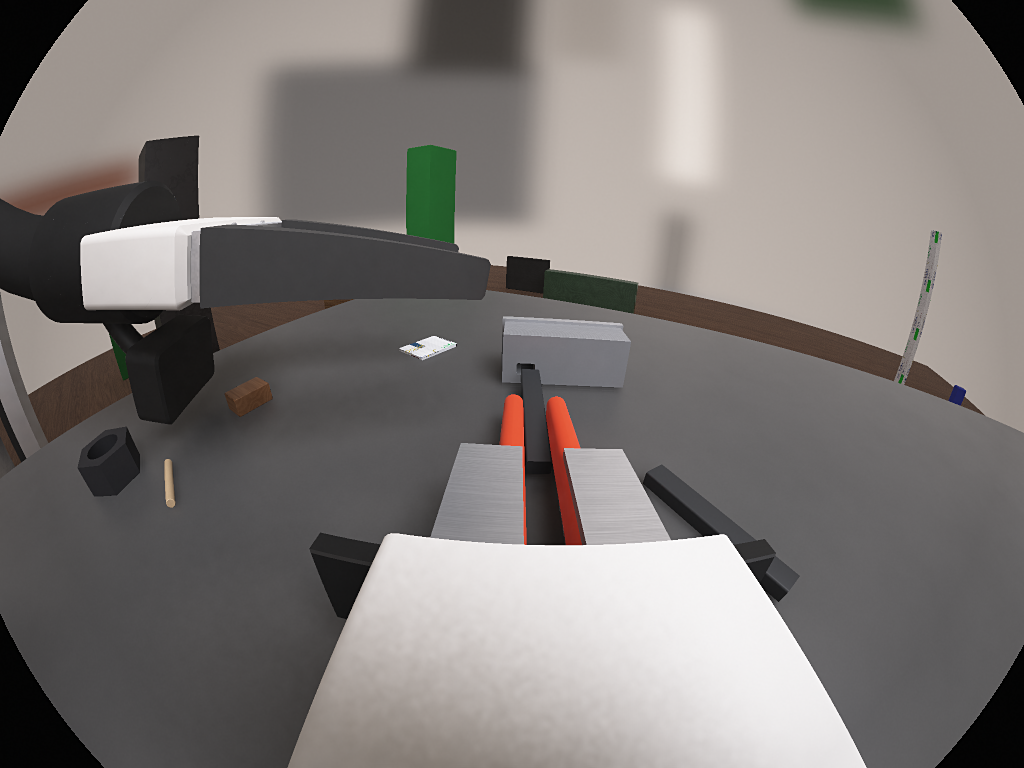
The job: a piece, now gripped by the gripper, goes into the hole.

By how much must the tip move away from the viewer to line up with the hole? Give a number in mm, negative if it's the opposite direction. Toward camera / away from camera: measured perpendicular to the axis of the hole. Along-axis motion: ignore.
0
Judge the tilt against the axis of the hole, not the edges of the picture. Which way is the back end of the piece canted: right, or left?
It's canted right.
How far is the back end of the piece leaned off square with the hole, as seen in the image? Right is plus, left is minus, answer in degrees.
1.7°
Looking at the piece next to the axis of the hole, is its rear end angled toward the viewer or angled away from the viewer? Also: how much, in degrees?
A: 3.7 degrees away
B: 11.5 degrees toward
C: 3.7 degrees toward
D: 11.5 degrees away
A
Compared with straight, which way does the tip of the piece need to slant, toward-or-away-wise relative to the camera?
Away from the camera
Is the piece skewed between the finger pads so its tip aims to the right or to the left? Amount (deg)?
left, 2.0 degrees
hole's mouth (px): (525,369)
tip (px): (529,374)
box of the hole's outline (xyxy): [516, 363, 535, 375]
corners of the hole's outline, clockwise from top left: (516,363), (535,363), (534,375), (516,374)
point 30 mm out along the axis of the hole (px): (525,397)
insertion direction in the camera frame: [0.01, -0.44, 0.90]
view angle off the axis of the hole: 25.0 degrees
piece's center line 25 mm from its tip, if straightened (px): (530,398)
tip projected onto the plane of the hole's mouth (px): (529,369)
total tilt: 4.0 degrees
